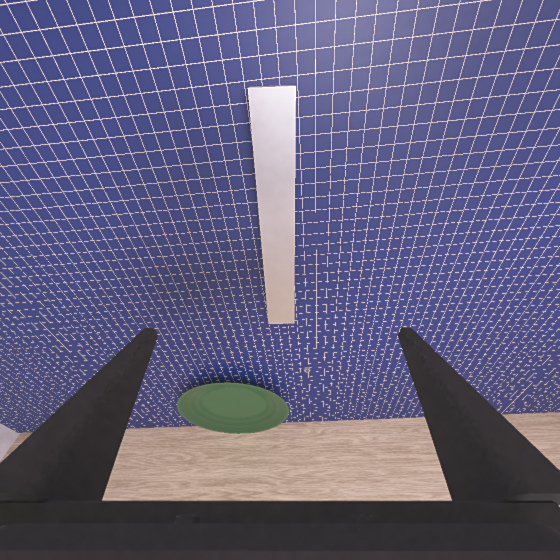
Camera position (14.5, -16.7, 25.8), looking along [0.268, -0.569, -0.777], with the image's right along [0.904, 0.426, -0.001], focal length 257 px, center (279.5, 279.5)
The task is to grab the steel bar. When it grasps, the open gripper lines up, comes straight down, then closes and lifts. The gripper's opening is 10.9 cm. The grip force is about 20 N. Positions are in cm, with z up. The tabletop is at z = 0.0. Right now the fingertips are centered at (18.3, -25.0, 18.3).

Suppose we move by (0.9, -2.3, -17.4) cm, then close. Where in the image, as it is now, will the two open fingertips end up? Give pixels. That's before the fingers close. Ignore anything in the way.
(225, 214) and (330, 214)

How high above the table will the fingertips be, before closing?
0.9 cm

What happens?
It swings in the fingers, since they grip too far from its center of mass.
